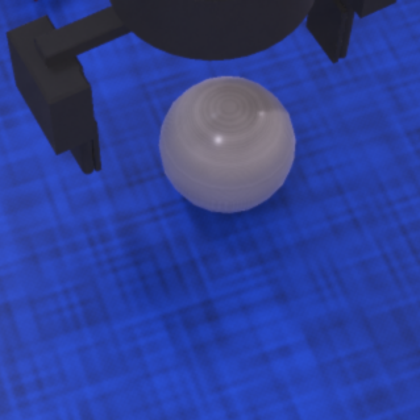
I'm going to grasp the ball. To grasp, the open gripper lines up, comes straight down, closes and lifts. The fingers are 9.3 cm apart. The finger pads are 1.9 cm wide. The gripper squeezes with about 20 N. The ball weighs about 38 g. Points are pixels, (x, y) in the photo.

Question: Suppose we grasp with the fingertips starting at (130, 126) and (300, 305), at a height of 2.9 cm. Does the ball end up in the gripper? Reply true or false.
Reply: false
